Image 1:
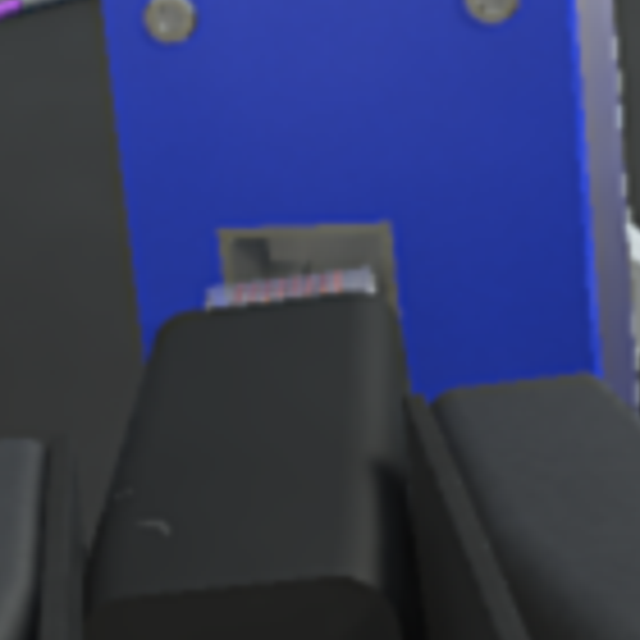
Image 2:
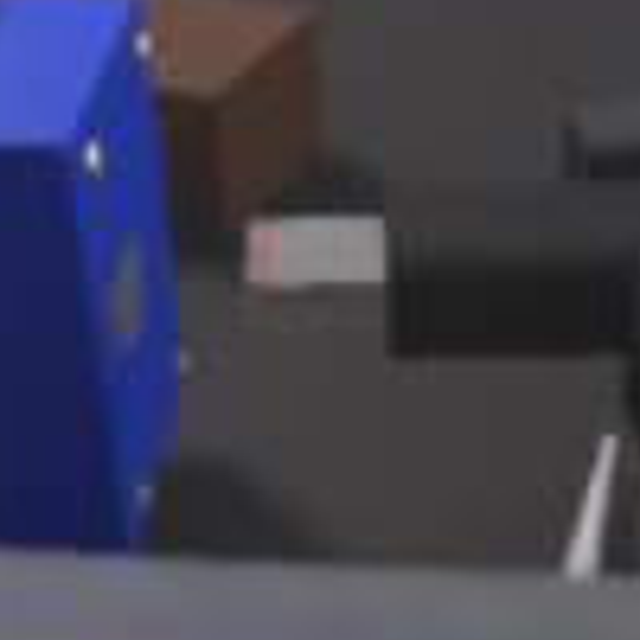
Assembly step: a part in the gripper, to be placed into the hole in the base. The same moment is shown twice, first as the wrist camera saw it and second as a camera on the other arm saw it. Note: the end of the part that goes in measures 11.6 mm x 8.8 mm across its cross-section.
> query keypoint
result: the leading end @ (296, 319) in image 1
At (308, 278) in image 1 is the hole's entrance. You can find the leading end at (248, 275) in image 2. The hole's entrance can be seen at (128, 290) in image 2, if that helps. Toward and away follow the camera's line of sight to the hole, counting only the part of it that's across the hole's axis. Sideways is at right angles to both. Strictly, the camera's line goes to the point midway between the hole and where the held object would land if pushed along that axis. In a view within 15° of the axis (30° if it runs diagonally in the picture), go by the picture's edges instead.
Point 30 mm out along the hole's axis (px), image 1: (240, 433)
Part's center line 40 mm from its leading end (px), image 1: (265, 593)
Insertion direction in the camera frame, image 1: [0.23, -0.22, 0.95]
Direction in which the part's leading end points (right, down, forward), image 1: [0.12, -0.23, 0.97]
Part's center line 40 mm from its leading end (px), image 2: (611, 268)
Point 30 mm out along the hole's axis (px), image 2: (398, 298)
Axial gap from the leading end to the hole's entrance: 13 mm
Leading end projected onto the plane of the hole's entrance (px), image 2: (129, 272)
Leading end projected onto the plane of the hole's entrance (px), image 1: (323, 259)
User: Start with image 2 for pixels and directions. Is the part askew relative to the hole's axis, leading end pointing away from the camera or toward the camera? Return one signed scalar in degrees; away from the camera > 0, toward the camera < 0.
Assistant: -6
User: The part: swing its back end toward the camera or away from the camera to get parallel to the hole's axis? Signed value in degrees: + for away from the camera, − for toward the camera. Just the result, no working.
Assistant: -6
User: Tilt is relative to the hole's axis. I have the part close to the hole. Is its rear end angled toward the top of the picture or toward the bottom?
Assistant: Top
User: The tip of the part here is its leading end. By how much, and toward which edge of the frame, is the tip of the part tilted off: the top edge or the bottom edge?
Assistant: 3° toward the bottom edge
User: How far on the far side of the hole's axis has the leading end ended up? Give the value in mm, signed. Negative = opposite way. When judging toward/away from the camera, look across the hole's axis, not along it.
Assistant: 0
